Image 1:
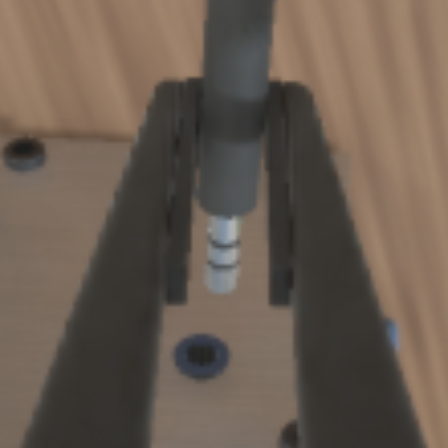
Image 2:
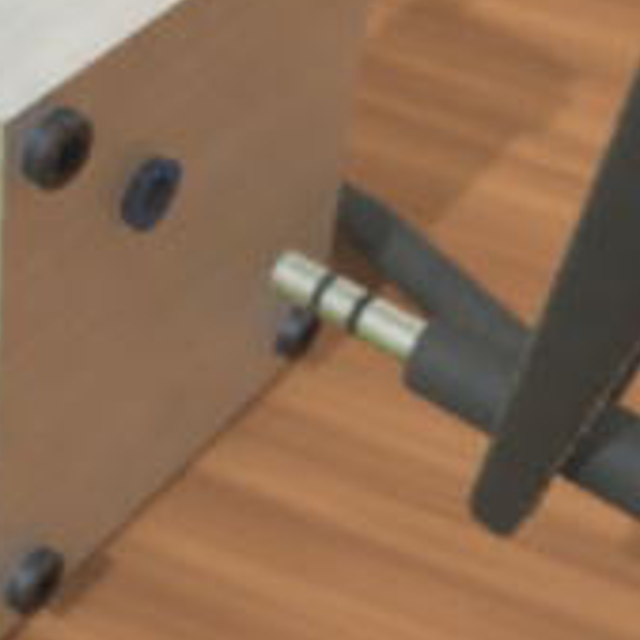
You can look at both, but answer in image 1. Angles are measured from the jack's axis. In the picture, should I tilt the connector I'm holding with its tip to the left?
No

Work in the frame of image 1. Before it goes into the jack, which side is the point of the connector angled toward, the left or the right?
It's angled toward the left.

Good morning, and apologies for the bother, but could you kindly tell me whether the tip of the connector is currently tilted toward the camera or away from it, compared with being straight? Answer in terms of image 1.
Away

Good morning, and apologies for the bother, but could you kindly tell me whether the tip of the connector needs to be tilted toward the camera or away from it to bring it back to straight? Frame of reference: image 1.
Toward

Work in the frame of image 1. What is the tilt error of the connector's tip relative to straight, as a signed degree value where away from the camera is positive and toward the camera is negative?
+4°

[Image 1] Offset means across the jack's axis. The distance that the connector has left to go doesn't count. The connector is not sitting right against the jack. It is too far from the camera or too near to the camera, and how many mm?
Too near to the camera, by 2.7 mm.

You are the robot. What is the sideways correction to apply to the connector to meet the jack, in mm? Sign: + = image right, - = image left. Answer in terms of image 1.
-2.3 mm

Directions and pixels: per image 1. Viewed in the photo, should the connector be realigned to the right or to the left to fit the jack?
Left
